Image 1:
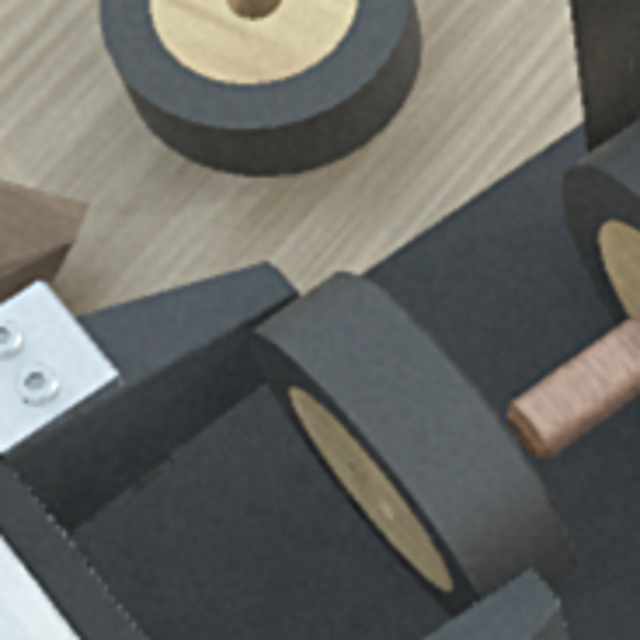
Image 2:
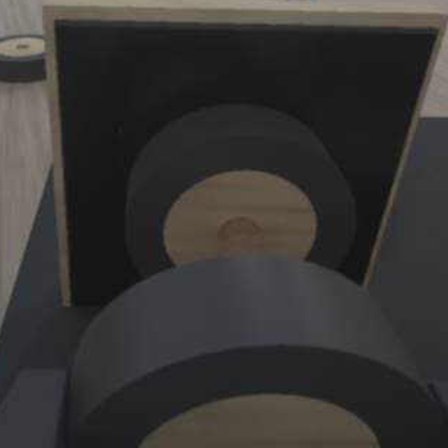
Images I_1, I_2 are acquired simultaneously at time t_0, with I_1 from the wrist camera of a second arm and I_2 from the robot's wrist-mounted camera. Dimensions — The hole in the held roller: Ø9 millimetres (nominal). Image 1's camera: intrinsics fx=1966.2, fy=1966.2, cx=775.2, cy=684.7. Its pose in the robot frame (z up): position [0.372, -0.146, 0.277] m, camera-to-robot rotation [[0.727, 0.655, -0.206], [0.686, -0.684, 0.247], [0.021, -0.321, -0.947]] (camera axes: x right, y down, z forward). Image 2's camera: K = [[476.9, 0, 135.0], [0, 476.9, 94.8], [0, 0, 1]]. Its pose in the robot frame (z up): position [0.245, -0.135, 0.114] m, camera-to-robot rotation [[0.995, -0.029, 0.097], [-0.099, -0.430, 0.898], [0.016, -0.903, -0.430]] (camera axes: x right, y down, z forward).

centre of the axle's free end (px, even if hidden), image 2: [266, 340]
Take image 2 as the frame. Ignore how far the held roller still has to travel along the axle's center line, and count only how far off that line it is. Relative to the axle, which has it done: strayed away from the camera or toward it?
toward
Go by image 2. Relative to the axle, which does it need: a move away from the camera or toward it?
away
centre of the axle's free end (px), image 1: [521, 436]
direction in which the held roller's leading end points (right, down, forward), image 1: [0.75, -0.62, 0.24]
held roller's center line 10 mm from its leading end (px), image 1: [396, 471]
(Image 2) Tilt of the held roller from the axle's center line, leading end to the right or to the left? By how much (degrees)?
left, 2 deg
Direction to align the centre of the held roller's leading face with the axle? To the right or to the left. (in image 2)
right
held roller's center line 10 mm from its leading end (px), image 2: [246, 440]
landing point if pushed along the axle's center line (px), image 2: [226, 339]
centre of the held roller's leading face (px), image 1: [457, 426]
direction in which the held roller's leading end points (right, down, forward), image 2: [-0.01, -0.42, 0.91]
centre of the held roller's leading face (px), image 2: [231, 371]
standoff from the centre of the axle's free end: 5.5 mm
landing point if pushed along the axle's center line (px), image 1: [491, 401]
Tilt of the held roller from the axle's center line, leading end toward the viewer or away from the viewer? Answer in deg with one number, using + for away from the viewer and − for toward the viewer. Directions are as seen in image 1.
1
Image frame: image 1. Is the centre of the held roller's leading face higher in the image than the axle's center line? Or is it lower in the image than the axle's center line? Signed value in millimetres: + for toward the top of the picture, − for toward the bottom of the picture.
5.9
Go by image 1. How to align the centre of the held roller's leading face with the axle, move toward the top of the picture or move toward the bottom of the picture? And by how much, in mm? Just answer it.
down, 5.9 mm
